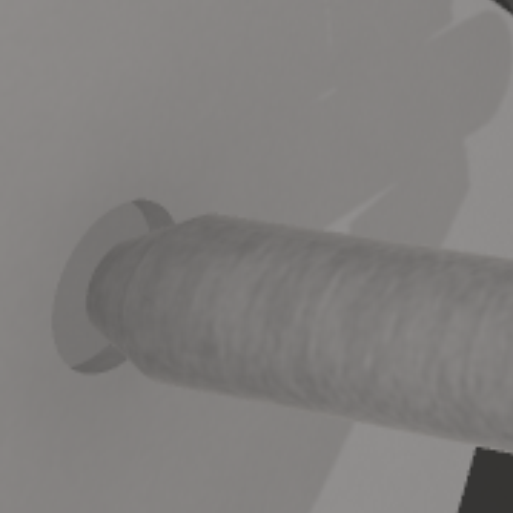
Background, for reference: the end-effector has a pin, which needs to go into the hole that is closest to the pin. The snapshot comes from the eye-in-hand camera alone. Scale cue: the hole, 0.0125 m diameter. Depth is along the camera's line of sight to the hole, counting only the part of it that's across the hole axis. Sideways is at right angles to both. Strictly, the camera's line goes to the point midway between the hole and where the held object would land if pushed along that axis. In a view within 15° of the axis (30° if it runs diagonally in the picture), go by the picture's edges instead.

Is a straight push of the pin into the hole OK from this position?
Yes. It's lined up and straight, so push it straight in.
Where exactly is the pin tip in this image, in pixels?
x=121, y=284
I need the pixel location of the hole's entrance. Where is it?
x=119, y=285
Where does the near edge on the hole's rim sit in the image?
x=61, y=275
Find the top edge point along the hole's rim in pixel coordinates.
x=149, y=200
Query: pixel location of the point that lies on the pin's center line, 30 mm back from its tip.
x=440, y=340
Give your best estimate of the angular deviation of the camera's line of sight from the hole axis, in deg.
47 degrees
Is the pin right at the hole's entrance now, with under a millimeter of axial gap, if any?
Yes
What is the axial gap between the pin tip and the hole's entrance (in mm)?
0.2 mm
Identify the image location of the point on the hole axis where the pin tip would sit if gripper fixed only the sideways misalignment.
x=120, y=285
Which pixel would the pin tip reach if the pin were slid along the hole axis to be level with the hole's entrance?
x=119, y=284
